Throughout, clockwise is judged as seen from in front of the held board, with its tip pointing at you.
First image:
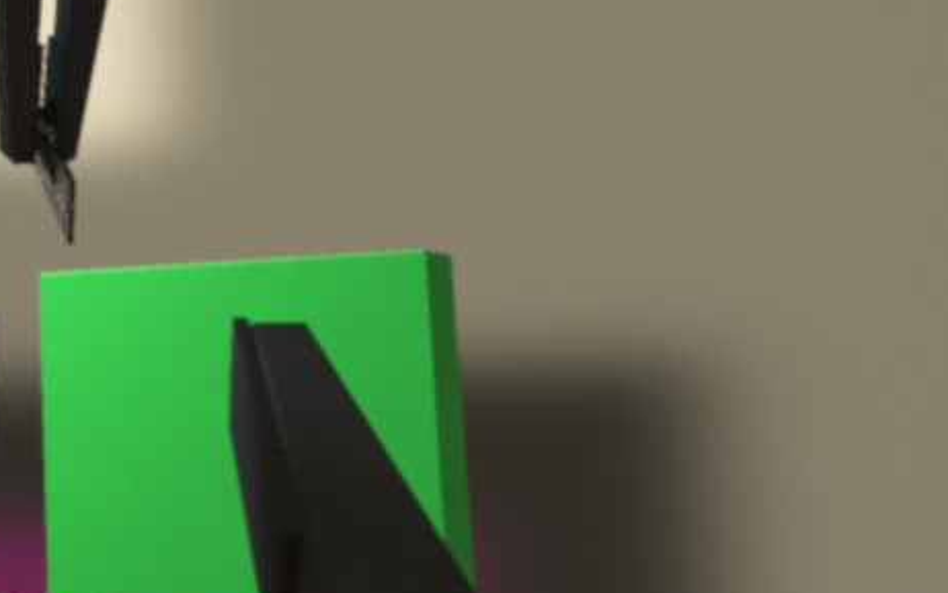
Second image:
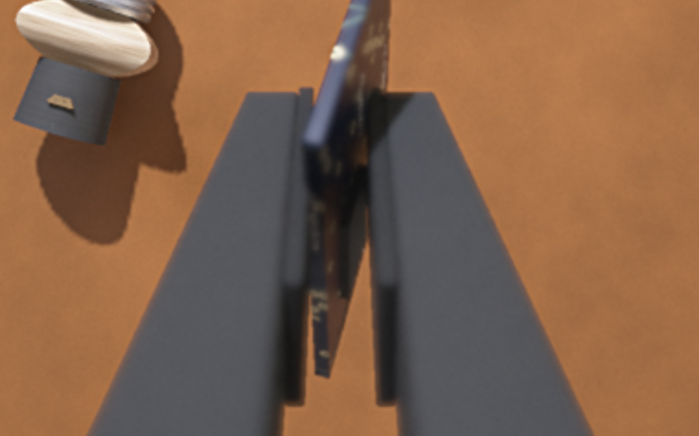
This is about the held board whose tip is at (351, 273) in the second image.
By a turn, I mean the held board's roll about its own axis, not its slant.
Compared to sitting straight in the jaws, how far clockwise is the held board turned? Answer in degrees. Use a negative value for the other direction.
-15

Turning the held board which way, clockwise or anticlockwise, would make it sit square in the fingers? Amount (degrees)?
15° clockwise

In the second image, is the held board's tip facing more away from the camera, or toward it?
Away
